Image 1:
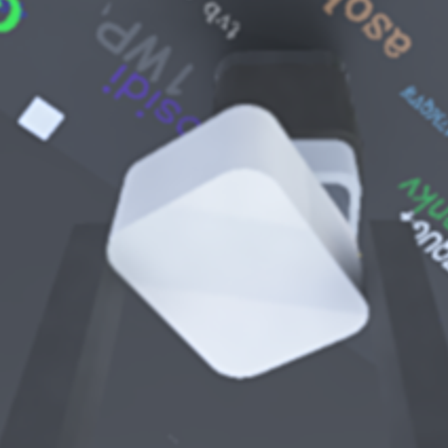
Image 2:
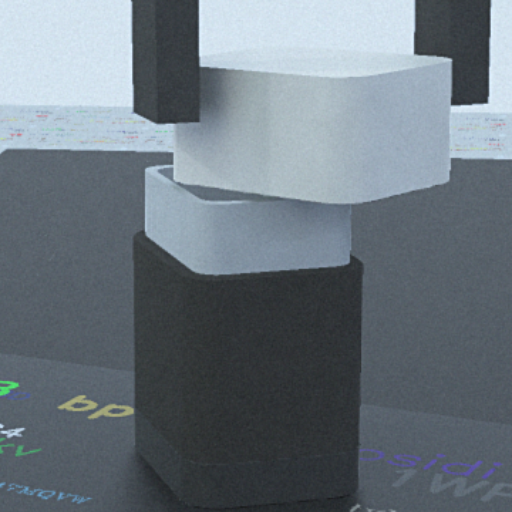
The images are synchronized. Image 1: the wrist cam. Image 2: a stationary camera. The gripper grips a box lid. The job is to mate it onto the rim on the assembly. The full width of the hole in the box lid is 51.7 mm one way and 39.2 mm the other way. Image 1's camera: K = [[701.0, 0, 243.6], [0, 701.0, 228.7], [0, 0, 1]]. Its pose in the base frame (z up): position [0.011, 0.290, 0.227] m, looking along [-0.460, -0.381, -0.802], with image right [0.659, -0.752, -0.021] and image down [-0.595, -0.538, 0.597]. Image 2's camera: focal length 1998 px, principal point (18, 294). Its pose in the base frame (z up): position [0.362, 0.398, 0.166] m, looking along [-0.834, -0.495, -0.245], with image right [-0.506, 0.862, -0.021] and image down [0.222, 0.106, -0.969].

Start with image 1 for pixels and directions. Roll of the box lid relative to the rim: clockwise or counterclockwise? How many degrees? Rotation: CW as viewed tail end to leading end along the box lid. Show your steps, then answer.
Across its leading end, its midline runs from (177, 248) to (315, 177)
Matched to the rim, that would run from (161, 215) to (326, 213)
So it's rolled about 32° counterclockwise
So: 32 degrees counterclockwise
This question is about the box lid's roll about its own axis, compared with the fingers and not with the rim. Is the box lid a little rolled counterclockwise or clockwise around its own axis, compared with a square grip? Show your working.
Across its leading end, its midline runs from (177, 248) to (315, 177)
Square in the fingers, that would run from (161, 215) to (326, 213)
So it's rolled about 32° counterclockwise
So: Counterclockwise
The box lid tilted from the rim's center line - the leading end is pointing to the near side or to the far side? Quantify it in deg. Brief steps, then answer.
Leading end at (243, 214)
20 mm back along its center line: (242, 262)
If it were straight, that would be at (242, 261)
The difference has a component of 1.1 px to the far side
At about 3.18 px/mm, that's 1.1 / 3.18 = 0.3 mm
Its tail end leans asin(0.3 / 20) = 1° that way, so its leading end points to the near side
So: 1 degree to the near side
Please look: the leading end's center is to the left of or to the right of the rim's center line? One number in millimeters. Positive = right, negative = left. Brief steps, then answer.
Leading end at (243, 214), rim at (286, 250)
Gap along the axis ≈ 2.0 mm
Pushed straight on, it lands at (244, 209)
Its miss has a component of 41.7 px left
Scale that way ≈ 3.65 px/mm
Offset = 41.7 / 3.65 = 11.4 mm
So: -11.4
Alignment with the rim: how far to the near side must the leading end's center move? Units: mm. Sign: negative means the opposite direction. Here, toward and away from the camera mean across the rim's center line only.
-13.9
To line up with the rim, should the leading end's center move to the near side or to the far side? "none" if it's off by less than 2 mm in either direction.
Far side
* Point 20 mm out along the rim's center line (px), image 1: (288, 298)
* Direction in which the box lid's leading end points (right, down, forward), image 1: [0.02, -0.61, 0.79]
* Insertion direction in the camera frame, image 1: [0.02, -0.60, 0.80]
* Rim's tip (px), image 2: (244, 180)
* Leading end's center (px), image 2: (309, 180)
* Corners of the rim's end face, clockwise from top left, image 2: (139, 166), (284, 157), (358, 195), (199, 205)
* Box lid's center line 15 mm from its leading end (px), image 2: (309, 116)
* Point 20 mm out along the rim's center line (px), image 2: (245, 98)
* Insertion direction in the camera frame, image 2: [0.02, 0.97, 0.24]
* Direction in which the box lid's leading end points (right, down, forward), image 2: [0.03, 0.97, 0.23]
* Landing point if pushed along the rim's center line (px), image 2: (309, 188)
